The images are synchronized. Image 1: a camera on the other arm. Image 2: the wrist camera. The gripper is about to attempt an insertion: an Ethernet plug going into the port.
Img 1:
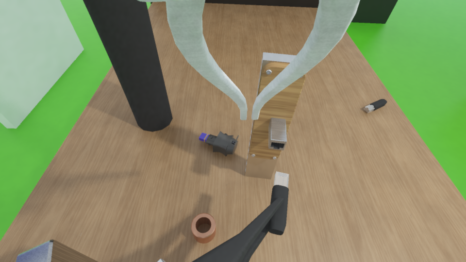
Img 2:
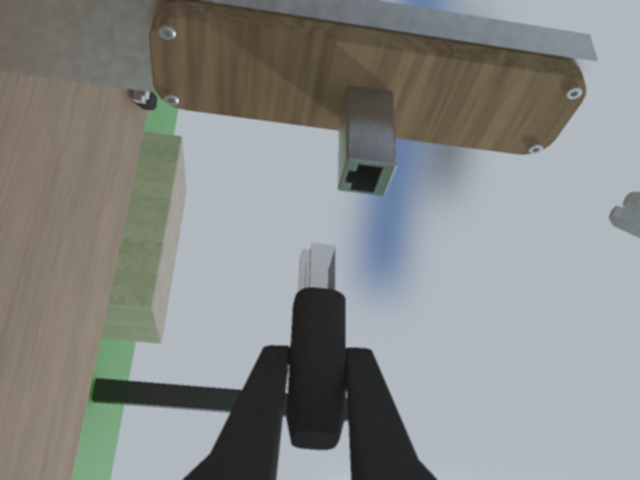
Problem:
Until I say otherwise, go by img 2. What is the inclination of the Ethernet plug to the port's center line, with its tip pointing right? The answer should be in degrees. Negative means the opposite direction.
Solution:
-1

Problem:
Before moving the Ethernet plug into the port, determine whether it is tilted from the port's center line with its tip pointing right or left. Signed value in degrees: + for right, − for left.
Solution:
-1

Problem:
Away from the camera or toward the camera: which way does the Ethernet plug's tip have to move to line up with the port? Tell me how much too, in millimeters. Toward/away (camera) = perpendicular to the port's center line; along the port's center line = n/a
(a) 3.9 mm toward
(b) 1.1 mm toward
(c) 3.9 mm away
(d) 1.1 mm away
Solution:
a

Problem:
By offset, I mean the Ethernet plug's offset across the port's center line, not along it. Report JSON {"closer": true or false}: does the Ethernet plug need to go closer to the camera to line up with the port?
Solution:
{"closer": true}

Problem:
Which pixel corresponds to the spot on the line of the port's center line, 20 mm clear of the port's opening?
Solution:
x=366, y=236

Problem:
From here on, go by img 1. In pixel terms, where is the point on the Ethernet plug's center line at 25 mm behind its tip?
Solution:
x=279, y=199

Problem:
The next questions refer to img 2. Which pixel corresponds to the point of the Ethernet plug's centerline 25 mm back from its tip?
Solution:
x=318, y=334

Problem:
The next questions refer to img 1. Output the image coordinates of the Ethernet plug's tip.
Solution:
x=281, y=174

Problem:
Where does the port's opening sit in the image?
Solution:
x=277, y=145

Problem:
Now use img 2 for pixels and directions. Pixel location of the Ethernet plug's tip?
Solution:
x=320, y=255

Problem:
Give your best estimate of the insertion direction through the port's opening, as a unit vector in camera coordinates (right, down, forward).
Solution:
[0.03, -0.84, 0.54]

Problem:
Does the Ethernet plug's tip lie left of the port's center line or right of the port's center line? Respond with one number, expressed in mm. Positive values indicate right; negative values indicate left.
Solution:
-12.8

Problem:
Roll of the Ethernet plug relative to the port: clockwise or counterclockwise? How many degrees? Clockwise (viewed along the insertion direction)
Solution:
1° clockwise

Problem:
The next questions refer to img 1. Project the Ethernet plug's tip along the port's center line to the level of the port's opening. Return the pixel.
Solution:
x=281, y=153

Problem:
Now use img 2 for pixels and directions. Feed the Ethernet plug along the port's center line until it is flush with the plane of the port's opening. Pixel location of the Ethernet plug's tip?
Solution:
x=322, y=186

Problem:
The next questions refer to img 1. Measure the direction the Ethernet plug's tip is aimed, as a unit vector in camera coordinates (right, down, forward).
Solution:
[0.23, -0.73, 0.64]

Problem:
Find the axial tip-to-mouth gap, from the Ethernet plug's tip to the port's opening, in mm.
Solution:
24.3

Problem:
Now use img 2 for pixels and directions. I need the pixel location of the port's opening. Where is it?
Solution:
x=366, y=178

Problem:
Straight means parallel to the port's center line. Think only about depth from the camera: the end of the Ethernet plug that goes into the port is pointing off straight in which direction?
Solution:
Away from the camera

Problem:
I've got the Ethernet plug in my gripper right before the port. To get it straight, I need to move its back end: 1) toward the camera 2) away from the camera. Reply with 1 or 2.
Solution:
2
